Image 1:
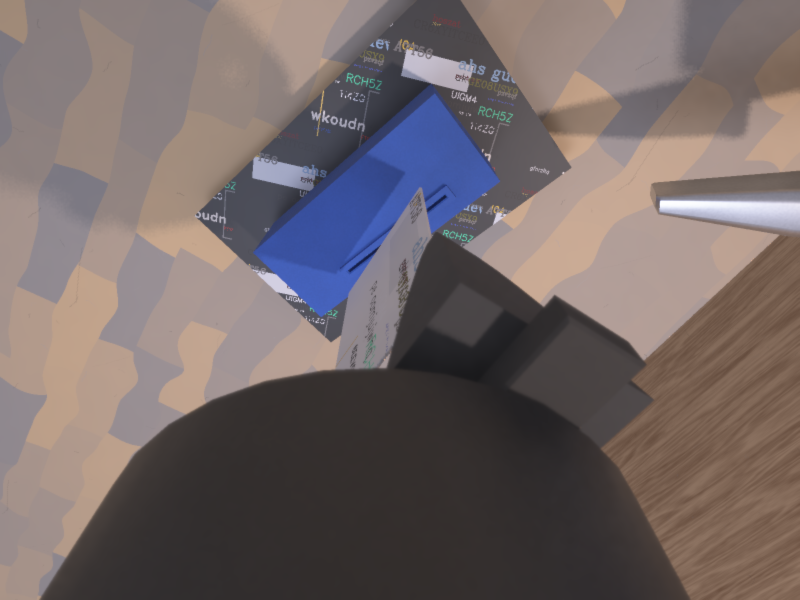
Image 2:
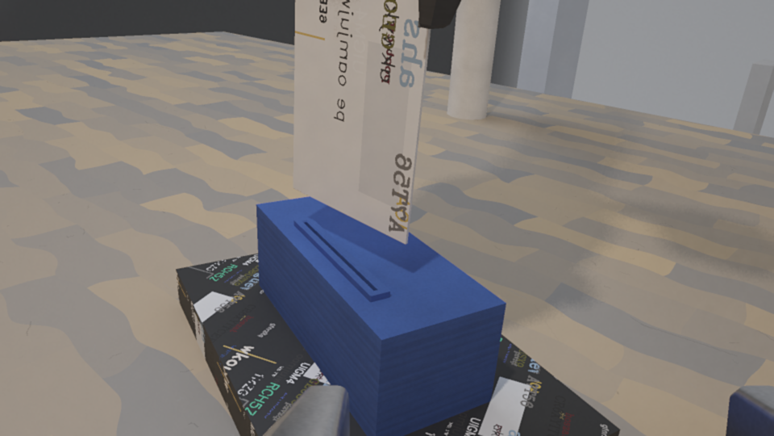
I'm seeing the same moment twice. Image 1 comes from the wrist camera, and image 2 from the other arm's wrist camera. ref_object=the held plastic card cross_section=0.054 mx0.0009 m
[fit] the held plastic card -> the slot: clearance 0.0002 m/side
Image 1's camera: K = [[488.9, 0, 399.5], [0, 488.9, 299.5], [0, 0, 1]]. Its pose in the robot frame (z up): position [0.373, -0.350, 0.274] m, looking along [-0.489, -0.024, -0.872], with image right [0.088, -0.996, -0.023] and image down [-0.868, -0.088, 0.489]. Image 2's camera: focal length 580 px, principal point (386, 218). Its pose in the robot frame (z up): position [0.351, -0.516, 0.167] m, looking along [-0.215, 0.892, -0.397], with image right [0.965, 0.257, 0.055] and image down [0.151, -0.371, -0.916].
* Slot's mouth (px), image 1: (395, 235)
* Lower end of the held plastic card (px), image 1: (383, 243)
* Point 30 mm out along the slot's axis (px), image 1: (392, 265)
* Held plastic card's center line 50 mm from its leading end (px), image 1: (380, 300)
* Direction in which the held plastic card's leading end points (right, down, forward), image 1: [-0.01, -0.46, 0.89]
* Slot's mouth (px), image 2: (336, 251)
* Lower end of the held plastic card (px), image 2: (345, 213)
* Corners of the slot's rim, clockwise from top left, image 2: (304, 222), (307, 221), (376, 287), (372, 288)
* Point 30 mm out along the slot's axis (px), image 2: (338, 166)
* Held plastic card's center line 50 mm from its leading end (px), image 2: (354, 61)
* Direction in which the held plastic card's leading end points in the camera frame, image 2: [-0.08, 0.90, 0.43]
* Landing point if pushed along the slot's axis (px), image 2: (344, 246)
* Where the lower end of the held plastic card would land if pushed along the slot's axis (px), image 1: (384, 232)
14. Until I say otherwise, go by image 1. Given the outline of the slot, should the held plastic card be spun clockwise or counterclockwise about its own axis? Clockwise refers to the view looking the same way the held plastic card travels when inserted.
Clockwise
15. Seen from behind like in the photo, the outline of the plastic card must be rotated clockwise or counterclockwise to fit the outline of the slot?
clockwise
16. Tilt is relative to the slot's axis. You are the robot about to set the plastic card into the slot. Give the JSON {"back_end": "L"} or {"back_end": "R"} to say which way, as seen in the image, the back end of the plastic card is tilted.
{"back_end": "R"}
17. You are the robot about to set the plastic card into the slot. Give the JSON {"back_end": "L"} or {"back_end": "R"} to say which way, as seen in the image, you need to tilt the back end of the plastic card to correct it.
{"back_end": "L"}
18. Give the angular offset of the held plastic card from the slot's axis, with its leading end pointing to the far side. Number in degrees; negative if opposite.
2
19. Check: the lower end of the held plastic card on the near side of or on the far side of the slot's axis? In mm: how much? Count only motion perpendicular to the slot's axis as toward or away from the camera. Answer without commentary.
Near side, 1.2 mm
